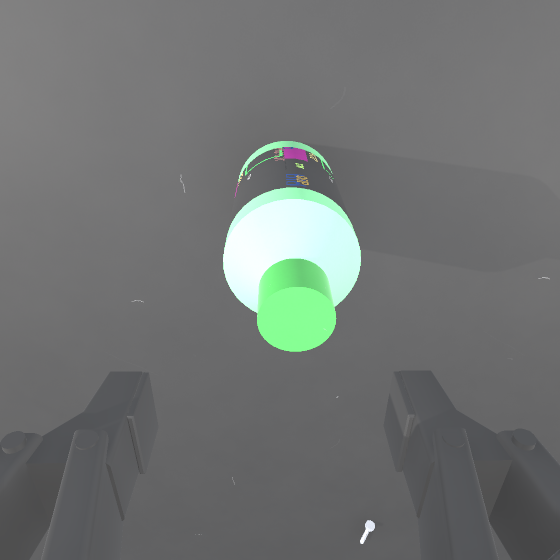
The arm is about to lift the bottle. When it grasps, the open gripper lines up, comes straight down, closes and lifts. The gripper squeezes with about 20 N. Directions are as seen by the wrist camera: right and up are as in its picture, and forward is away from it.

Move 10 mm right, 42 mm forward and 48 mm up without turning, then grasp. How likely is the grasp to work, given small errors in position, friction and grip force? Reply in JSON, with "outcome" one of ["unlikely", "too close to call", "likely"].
{"outcome": "unlikely"}
